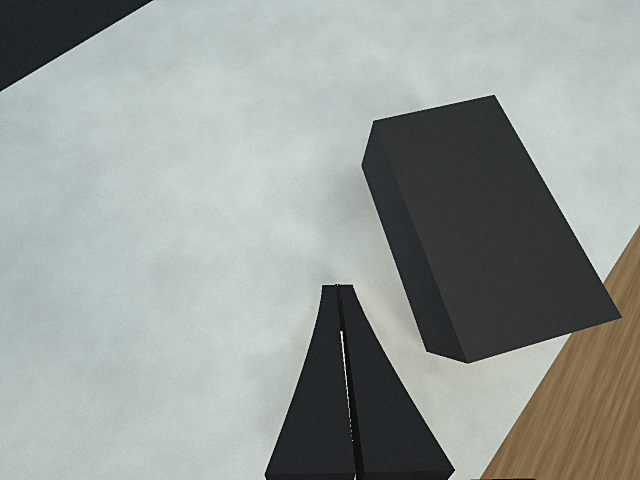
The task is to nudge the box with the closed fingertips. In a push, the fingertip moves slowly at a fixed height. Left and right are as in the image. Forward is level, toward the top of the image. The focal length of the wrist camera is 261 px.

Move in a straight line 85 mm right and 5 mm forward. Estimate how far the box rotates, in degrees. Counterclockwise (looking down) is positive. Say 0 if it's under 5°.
38

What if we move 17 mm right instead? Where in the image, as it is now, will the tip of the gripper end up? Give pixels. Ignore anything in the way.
[367, 288]

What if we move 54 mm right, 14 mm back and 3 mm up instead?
[442, 315]

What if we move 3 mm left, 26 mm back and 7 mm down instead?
[332, 338]

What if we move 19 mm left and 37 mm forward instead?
[302, 224]
